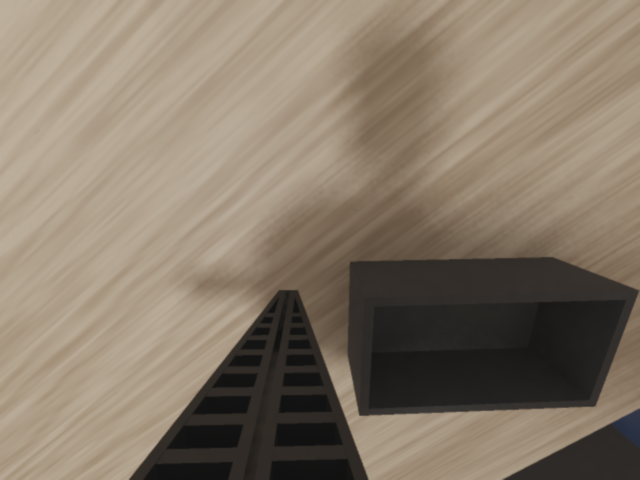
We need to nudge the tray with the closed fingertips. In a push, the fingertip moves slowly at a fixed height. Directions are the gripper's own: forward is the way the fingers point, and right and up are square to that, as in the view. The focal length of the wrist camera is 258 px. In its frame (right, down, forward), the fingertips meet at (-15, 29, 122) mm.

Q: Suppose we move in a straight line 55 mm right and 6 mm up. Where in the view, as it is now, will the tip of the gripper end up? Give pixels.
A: (404, 289)

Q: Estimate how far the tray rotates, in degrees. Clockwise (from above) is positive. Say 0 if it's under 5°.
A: 10
